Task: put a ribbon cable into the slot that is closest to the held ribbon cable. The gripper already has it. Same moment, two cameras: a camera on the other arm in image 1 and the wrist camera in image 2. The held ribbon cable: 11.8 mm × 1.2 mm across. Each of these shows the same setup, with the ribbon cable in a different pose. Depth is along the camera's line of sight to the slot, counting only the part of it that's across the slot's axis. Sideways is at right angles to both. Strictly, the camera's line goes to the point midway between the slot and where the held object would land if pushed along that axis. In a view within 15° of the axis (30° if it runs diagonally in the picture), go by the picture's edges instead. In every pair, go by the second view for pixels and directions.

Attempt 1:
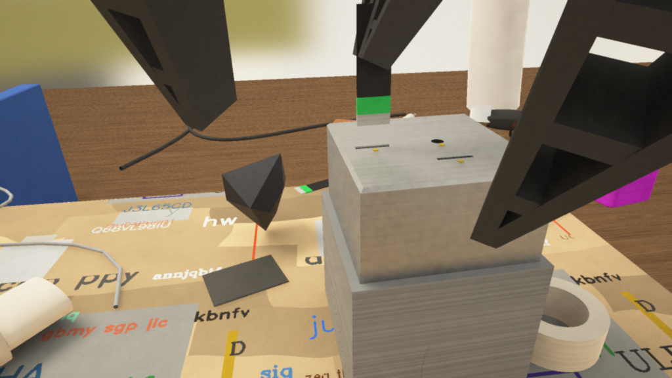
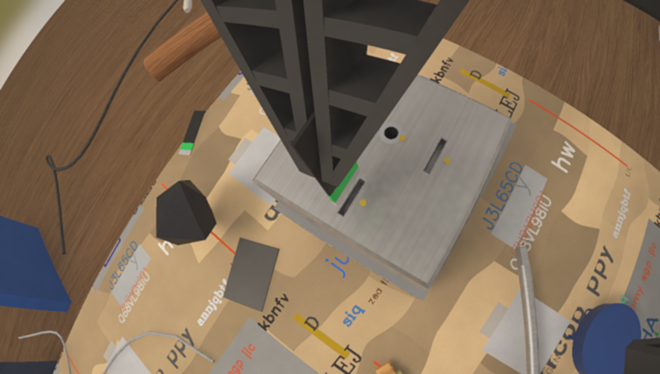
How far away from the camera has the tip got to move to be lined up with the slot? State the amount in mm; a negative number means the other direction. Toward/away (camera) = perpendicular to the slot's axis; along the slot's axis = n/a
0

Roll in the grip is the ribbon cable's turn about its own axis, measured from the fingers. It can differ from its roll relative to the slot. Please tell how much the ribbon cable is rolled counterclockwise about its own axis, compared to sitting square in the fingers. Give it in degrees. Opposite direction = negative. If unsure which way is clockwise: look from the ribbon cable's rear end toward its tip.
-8

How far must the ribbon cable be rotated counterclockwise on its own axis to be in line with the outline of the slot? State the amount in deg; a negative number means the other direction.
0

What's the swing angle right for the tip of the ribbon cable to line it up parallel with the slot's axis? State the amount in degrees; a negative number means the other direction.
0

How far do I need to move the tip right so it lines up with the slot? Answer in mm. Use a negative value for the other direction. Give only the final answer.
0
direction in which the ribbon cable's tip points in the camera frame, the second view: [0.20, 0.31, 0.93]

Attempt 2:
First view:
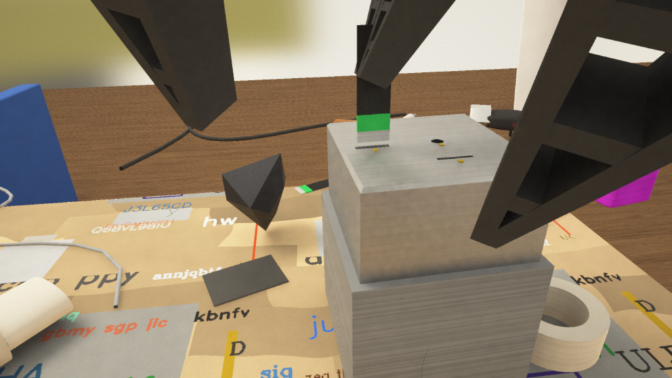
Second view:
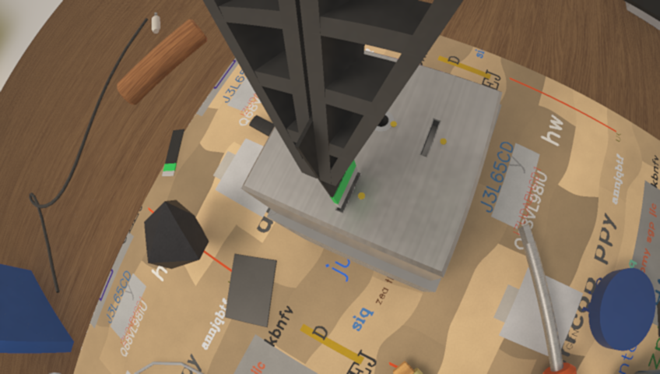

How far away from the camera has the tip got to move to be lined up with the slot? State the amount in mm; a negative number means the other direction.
0

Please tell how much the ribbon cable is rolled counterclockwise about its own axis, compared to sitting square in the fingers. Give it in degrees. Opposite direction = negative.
0

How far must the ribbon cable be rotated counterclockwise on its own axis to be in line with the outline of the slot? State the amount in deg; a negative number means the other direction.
0

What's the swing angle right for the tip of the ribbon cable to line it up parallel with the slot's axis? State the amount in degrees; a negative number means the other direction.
0

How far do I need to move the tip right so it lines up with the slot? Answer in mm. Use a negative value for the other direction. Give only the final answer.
0
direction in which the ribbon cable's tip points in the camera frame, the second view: [0.20, 0.31, 0.93]

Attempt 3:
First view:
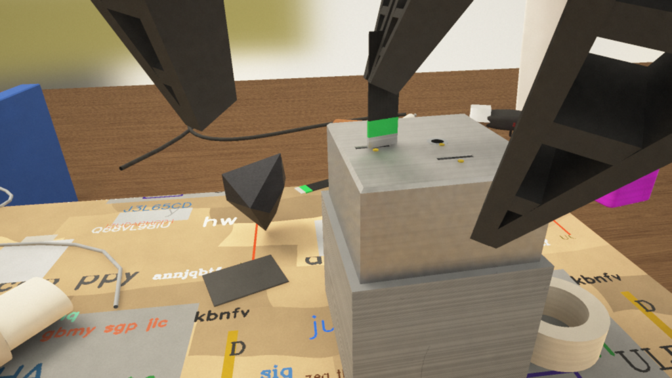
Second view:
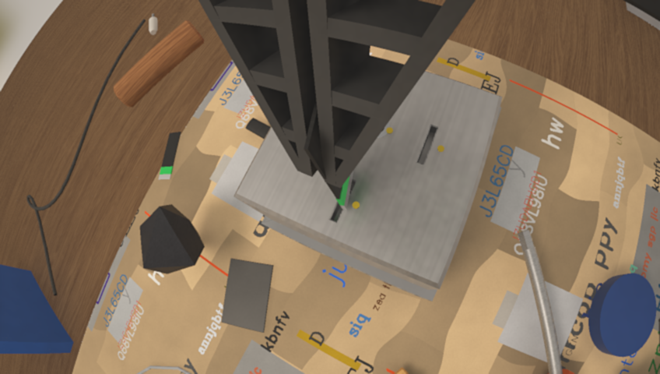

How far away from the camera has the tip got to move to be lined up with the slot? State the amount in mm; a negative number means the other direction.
-2

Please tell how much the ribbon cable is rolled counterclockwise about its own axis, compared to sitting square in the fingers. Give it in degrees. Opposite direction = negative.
14

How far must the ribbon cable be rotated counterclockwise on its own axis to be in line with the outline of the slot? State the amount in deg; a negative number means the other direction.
-14

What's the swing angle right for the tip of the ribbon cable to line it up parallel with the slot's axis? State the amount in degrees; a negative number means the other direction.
0

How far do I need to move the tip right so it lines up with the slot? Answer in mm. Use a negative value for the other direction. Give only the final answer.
-3
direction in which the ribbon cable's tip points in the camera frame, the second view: [0.20, 0.31, 0.93]

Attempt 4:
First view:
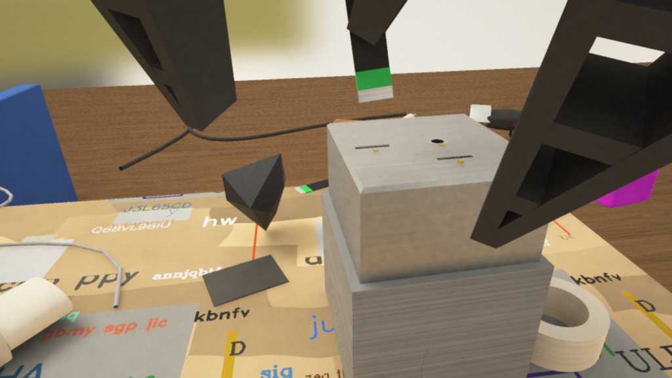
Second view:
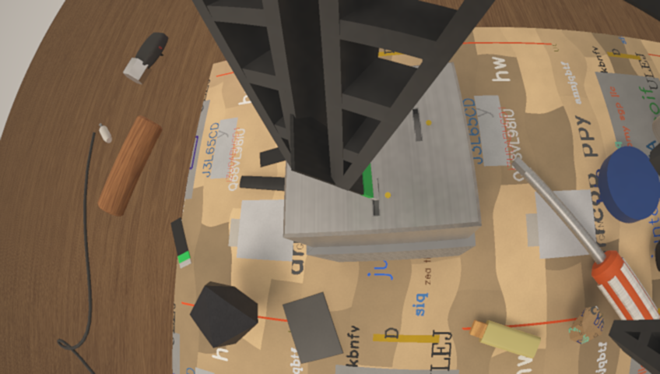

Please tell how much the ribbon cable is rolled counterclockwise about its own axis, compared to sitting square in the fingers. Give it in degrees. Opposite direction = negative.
28

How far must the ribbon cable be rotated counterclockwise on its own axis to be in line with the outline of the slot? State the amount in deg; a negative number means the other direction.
-1

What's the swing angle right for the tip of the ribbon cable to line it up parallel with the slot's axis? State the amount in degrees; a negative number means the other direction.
-14

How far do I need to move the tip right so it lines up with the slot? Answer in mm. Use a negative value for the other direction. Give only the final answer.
-2
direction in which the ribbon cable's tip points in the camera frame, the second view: [0.48, 0.16, 0.86]

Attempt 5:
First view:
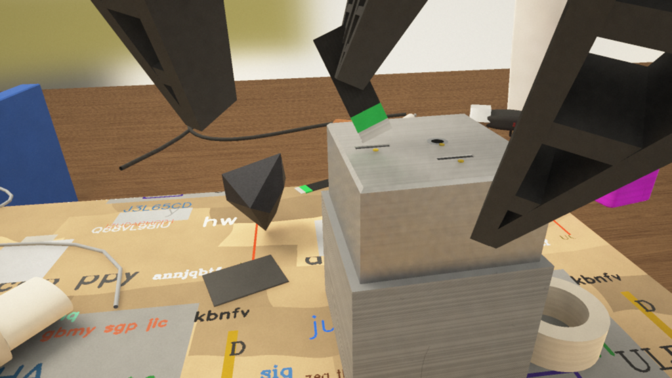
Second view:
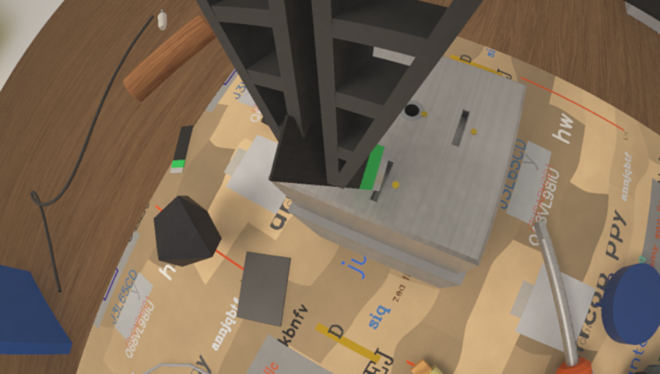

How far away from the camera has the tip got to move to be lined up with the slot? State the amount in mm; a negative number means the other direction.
-1

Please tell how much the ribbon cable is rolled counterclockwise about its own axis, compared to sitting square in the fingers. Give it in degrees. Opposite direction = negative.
4

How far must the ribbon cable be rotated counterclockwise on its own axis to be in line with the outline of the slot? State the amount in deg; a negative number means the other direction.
0

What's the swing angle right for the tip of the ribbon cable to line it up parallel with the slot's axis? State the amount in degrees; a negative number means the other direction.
-26

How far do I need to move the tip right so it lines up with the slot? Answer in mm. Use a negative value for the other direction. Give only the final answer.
-1
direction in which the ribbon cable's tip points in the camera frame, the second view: [0.60, 0.05, 0.80]
